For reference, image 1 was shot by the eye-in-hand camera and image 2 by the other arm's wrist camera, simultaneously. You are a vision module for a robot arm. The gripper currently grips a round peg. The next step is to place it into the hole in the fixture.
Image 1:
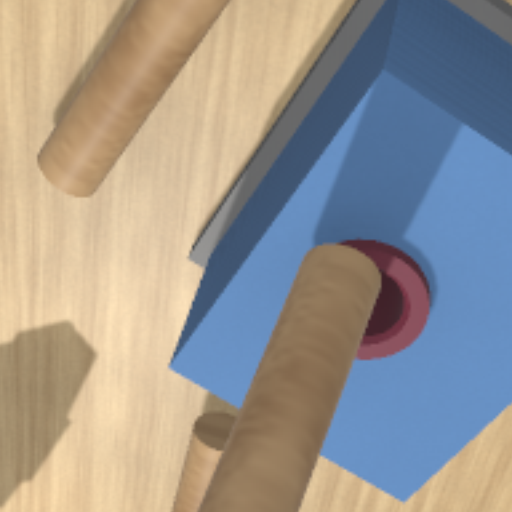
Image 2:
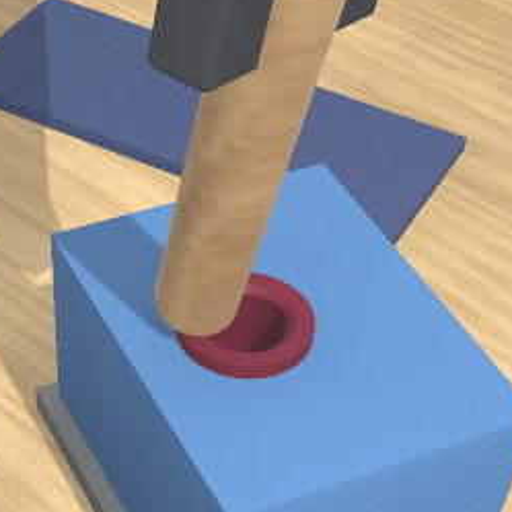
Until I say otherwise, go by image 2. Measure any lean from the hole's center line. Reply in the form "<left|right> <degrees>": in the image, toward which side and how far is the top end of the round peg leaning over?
right 8
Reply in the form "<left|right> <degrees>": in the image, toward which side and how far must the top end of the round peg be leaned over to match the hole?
left 8
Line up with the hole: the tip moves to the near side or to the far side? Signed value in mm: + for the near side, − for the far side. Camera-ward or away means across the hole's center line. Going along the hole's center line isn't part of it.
0
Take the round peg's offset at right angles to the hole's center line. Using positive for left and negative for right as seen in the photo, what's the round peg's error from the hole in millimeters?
+7 mm
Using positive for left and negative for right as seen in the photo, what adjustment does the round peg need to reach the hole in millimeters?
-7 mm
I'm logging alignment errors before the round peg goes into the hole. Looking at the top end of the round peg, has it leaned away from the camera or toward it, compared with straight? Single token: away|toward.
toward
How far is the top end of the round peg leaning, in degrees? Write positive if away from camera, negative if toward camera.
-15°
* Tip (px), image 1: [341, 274]
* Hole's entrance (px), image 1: [361, 306]
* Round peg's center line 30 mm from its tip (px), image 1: [270, 454]
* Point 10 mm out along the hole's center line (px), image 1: [353, 349]
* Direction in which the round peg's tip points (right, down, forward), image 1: [0.33, -0.81, 0.48]
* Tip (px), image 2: [196, 299]
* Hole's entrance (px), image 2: [245, 317]
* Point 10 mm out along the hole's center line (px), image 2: [252, 256]
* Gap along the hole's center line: 2 mm
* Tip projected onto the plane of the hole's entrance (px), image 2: [195, 311]
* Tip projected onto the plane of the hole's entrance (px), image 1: [343, 266]
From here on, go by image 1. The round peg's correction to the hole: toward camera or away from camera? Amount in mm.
Away from camera, 6 mm.
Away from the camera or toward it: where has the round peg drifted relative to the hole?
Toward it
